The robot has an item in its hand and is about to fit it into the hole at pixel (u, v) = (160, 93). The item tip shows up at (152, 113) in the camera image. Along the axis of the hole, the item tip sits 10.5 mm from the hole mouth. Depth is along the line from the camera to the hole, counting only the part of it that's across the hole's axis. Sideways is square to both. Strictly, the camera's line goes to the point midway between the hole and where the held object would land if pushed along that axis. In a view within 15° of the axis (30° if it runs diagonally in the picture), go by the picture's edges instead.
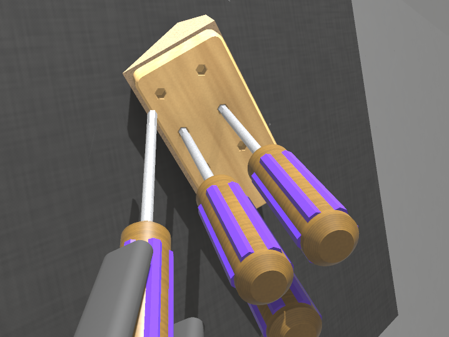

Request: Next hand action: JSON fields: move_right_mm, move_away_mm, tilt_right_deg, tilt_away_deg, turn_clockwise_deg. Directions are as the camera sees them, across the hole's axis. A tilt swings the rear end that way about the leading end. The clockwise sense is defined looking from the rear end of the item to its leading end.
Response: {"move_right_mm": 6.8, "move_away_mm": -2.5, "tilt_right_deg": 16, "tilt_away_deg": -12, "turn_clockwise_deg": 0}
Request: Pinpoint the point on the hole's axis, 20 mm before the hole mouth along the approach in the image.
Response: (168, 108)
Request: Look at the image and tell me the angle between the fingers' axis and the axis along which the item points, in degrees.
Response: 17
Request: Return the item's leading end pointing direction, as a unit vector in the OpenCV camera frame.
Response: [-0.05, -0.61, 0.79]
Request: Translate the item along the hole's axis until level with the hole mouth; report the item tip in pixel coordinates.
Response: (148, 105)
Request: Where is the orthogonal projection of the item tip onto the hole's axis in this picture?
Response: (164, 101)
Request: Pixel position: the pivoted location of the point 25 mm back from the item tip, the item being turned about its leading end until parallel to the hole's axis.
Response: (161, 135)
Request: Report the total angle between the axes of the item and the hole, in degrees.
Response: 20
